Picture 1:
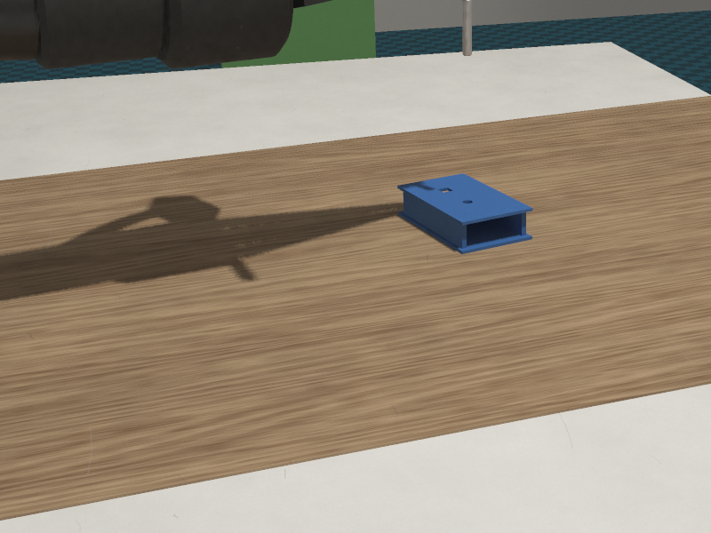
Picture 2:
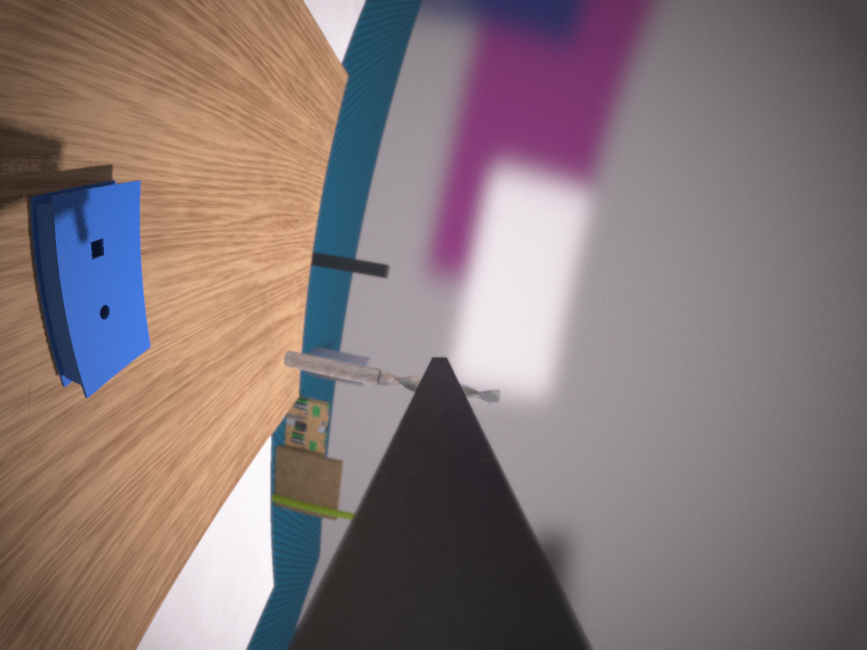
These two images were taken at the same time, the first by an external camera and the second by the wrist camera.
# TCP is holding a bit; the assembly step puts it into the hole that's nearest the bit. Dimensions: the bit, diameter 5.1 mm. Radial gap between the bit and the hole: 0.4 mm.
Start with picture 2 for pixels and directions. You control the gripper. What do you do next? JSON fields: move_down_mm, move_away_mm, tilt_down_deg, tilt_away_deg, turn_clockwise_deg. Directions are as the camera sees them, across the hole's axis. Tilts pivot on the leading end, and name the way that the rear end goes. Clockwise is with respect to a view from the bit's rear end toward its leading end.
{"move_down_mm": -0.2, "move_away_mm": 0.1, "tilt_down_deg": 0, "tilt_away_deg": 0, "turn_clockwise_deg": 0}
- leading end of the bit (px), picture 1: (467, 55)
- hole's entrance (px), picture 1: (467, 201)
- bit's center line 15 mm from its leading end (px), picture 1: (467, 28)
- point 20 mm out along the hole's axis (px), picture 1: (467, 168)
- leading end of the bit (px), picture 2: (286, 358)
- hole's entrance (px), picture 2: (104, 312)
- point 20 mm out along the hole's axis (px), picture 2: (136, 321)
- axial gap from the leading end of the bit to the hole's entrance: 85.4 mm
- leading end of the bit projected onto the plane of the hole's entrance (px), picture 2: (104, 312)
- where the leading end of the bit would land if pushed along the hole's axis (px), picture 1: (467, 201)
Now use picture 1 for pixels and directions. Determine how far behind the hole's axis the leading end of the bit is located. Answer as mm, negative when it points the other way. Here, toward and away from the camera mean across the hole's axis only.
-0.1
